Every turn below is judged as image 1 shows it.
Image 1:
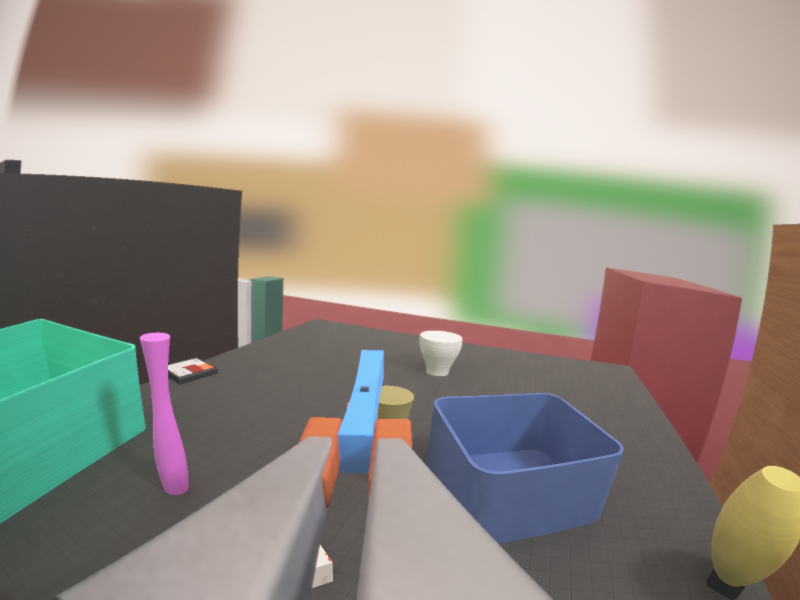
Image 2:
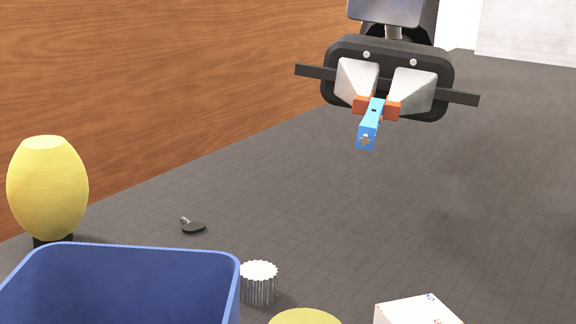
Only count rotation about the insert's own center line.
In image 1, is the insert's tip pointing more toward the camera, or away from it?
away
